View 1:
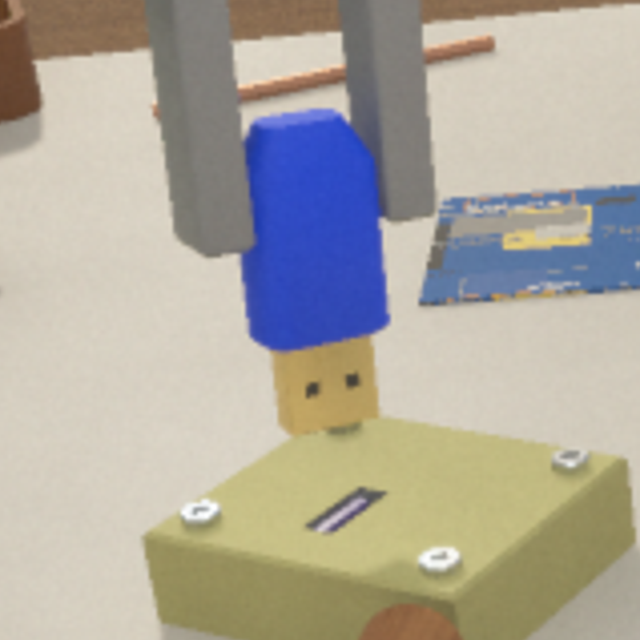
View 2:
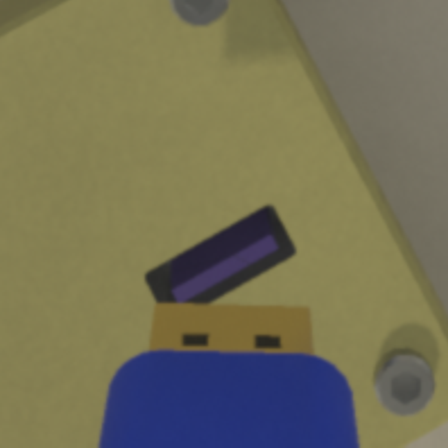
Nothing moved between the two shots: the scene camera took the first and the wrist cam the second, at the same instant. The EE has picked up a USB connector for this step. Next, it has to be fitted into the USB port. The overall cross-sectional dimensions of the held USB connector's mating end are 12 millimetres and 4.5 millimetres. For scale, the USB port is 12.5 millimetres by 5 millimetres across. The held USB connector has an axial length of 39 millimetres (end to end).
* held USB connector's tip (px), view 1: (330, 422)
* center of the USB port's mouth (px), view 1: (345, 509)
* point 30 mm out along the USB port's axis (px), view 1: (310, 293)
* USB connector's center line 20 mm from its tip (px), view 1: (313, 271)
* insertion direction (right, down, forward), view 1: [0.06, 0.89, 0.44]
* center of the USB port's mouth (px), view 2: (220, 264)
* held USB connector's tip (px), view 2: (231, 332)
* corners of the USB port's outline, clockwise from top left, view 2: (141, 274), (271, 201), (298, 253), (169, 326)
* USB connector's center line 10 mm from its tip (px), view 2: (230, 404)
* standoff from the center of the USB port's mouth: 12 mm
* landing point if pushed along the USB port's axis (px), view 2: (223, 263)
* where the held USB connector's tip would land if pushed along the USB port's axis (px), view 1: (344, 510)
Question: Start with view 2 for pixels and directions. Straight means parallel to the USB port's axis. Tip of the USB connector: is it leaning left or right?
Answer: Right.
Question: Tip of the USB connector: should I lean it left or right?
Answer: Left.
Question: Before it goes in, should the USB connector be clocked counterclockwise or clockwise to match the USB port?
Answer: counterclockwise
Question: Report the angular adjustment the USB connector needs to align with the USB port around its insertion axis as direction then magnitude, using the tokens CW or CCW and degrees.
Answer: CCW 29
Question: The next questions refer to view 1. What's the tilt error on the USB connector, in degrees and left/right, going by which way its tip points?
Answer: 3° left
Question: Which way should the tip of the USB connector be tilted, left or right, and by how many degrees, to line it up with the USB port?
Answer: Right, 3 degrees
